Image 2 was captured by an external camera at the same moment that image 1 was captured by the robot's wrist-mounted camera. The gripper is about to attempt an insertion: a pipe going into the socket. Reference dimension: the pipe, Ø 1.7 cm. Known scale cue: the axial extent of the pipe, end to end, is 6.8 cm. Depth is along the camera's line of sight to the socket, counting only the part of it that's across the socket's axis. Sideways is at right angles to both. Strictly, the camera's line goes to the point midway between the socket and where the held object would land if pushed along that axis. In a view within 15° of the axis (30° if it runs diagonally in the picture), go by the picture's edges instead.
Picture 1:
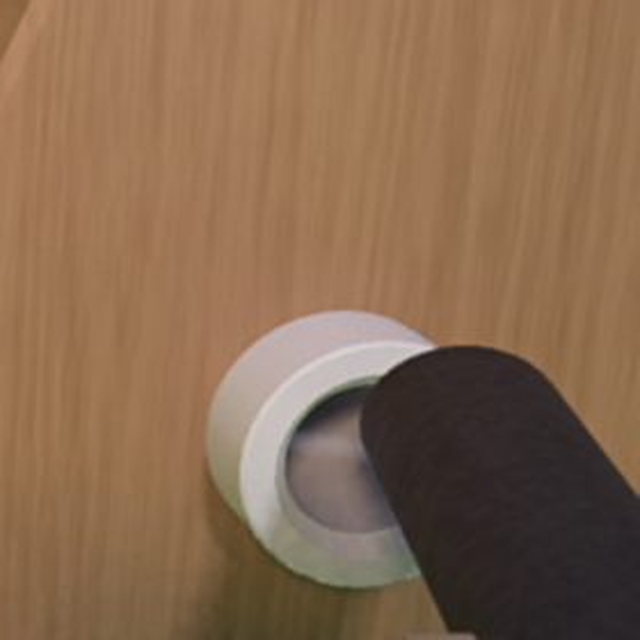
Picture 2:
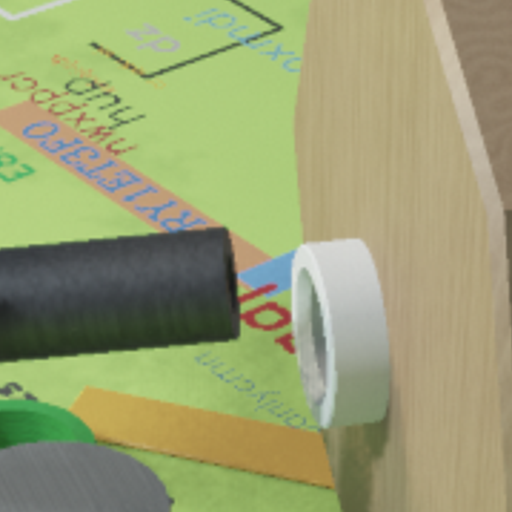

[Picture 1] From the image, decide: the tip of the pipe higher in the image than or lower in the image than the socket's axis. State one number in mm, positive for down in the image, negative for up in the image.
-8.4

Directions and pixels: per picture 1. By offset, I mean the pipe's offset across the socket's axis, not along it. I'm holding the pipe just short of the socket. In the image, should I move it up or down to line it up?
down

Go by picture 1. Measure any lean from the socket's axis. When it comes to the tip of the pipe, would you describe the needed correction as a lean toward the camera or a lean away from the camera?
Toward

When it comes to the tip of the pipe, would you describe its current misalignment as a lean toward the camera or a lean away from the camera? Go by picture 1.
Away

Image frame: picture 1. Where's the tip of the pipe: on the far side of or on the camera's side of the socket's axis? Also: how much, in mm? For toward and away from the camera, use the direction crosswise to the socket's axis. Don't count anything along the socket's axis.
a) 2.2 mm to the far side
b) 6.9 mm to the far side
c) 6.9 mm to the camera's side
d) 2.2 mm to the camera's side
c

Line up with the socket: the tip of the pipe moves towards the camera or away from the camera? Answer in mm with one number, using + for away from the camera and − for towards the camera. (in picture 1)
6.9

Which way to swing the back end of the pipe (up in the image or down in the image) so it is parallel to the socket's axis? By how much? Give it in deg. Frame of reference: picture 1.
Up, 15 deg

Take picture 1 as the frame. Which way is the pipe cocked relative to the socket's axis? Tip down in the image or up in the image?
Up
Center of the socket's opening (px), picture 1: [375, 468]
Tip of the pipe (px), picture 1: [460, 425]
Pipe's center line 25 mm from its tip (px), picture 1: [574, 615]
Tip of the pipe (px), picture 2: [231, 283]
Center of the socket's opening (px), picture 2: [311, 337]
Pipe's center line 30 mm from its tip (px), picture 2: [32, 302]
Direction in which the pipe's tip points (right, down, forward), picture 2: [1.00, -0.09, -0.04]
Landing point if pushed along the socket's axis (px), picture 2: [311, 274]
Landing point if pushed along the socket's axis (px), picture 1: [385, 371]
